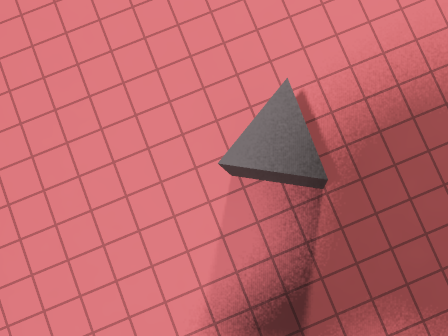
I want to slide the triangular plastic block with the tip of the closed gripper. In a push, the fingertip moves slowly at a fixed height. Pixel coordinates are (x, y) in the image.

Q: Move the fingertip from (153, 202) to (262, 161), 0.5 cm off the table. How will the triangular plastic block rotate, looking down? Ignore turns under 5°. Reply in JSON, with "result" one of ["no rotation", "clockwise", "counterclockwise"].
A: {"result": "no rotation"}
